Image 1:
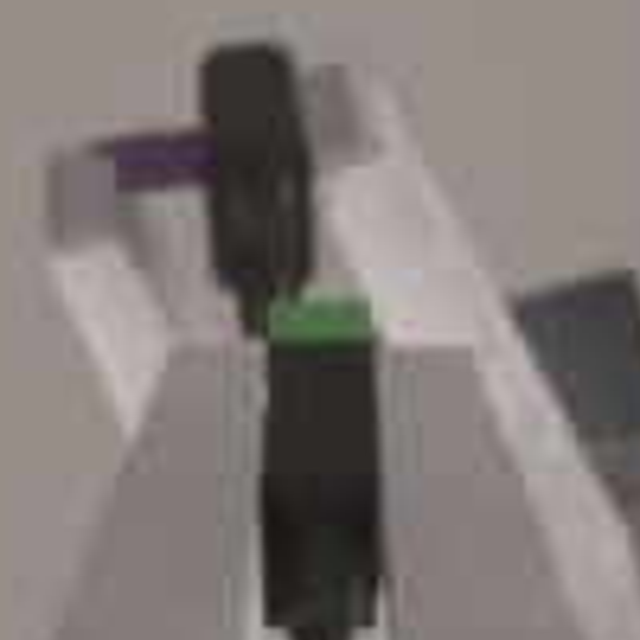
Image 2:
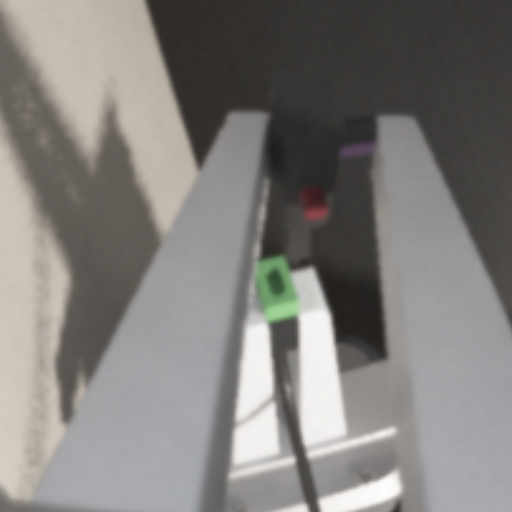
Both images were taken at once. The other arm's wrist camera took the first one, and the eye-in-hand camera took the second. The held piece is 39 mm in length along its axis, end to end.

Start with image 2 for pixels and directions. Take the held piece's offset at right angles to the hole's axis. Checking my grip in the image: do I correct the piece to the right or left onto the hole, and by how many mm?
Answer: Left, 2.9 mm
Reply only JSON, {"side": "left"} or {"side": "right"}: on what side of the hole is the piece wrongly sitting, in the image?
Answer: {"side": "right"}
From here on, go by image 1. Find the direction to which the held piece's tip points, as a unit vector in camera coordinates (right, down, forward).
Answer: [0.06, 0.36, -0.93]
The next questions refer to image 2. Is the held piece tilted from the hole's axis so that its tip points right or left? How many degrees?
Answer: 3.0° left
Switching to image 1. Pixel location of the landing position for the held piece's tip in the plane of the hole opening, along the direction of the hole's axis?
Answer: [269, 366]
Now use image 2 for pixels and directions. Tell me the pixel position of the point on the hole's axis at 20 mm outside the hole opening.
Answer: [272, 224]
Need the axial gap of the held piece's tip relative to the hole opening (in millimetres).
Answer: 7.4
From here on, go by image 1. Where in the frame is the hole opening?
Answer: [319, 370]
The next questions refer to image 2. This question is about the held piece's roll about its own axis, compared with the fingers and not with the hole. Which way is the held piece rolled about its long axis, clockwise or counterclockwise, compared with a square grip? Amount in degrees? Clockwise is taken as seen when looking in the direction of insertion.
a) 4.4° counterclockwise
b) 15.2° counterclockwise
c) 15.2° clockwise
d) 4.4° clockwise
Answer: b
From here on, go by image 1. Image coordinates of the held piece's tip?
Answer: [271, 319]
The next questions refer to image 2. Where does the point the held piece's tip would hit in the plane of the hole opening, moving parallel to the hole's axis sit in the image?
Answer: [291, 275]
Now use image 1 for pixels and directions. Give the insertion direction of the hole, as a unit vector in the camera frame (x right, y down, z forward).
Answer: [0.00, 0.33, -0.95]
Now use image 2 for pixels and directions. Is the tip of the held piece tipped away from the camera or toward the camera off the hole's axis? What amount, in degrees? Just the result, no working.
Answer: 3.0° toward
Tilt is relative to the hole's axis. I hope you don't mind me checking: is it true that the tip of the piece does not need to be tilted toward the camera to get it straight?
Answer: Yes
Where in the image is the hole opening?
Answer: [275, 281]
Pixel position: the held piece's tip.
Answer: [291, 256]
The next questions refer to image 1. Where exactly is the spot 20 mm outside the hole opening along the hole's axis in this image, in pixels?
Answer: [319, 252]
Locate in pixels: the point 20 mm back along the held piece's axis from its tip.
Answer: [259, 203]
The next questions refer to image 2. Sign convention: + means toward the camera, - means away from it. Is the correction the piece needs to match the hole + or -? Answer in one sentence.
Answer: The correction is +.
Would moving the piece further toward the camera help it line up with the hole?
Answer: Yes
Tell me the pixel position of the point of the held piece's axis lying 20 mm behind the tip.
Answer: [298, 186]
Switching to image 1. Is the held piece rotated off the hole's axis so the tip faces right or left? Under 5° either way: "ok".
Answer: ok
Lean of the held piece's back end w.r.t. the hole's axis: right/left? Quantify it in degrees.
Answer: 3.7° left
